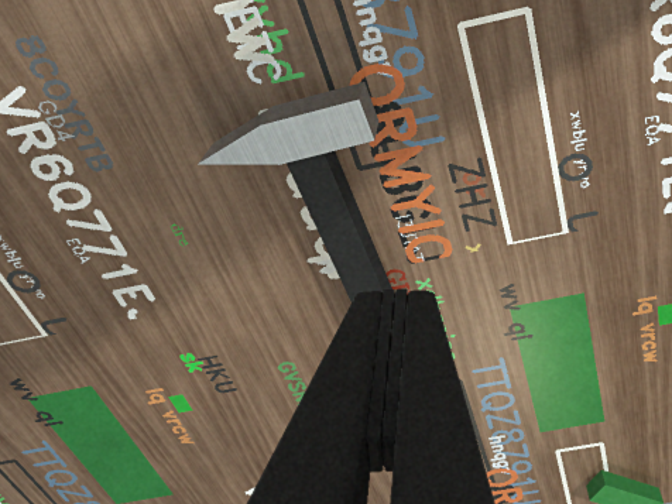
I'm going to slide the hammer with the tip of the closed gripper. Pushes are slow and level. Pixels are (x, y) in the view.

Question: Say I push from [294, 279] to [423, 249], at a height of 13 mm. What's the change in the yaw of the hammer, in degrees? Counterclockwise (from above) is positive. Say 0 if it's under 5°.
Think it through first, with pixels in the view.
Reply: In the view, it goes mostly right.
The center of mass is at [310, 147].
The push's line passes below the center of mass.
Pushing right, below the center of mass, turns it counterclockwise.
Answer: 36
